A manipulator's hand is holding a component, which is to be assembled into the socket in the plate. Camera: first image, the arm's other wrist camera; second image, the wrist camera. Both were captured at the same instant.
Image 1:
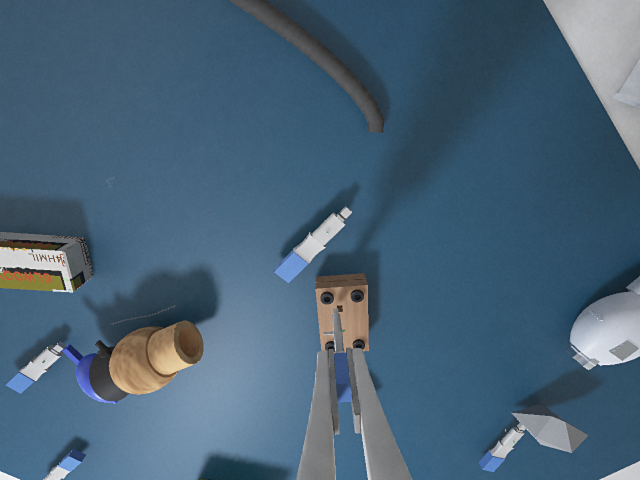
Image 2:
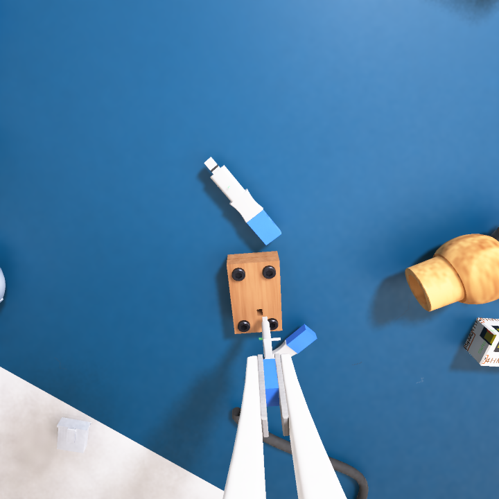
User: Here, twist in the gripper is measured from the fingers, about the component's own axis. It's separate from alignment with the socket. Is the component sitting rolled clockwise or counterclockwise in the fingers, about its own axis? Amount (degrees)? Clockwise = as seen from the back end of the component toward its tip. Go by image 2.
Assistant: Hard to tell from this view: somewhere between 29° clockwise and 9° counterclockwise. I'd look again from closer, or from another side.

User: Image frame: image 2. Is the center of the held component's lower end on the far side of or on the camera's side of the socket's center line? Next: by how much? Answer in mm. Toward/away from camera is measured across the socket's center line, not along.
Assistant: far side, 1.7 mm

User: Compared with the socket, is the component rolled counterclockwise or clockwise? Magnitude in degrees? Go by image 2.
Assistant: Can't tell exactly from this view: probably between 27° clockwise and 11° counterclockwise. A closer look or another angle would help.
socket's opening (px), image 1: (339, 308)
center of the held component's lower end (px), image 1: (335, 311)
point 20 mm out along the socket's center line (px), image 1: (343, 334)
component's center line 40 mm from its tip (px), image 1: (342, 374)
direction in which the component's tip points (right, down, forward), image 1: [-0.02, -0.41, 0.91]
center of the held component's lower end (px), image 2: (264, 319)
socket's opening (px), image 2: (259, 312)
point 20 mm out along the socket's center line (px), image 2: (261, 337)
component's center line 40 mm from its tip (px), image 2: (270, 380)
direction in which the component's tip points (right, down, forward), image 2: [-0.01, -0.40, 0.92]
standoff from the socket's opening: 4.2 mm
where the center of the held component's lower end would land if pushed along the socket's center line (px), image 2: (264, 314)
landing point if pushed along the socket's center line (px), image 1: (335, 306)

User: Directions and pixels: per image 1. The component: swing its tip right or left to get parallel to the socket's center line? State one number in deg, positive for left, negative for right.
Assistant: 0

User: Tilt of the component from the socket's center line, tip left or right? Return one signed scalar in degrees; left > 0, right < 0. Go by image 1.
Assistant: 0
